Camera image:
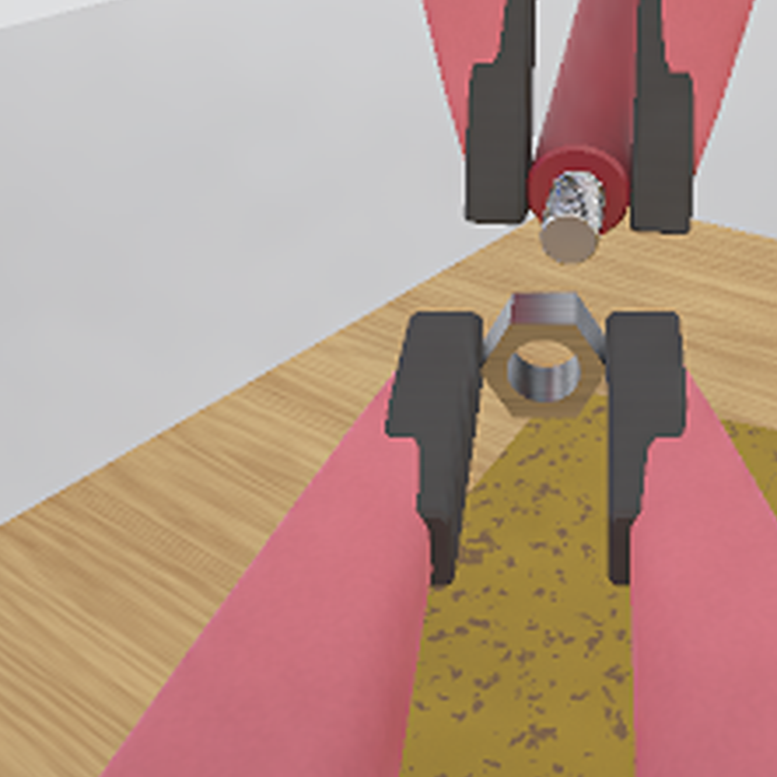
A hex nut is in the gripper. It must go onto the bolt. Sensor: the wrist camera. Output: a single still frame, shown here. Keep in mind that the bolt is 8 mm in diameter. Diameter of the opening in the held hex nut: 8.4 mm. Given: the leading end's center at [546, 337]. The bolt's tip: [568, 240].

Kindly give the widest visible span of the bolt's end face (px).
59
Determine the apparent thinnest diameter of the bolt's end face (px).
51
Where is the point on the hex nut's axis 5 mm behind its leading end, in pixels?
[544, 362]
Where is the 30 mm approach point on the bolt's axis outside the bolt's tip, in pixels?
[540, 381]
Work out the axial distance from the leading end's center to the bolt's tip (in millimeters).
15.6
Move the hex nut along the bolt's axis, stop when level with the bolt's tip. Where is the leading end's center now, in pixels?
[560, 268]
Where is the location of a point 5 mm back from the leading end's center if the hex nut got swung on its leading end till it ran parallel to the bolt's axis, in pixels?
[540, 362]
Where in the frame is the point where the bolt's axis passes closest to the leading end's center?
[555, 307]
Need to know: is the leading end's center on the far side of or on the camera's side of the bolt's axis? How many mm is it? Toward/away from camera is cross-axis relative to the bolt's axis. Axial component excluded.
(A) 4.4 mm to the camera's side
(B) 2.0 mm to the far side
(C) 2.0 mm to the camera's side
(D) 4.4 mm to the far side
D
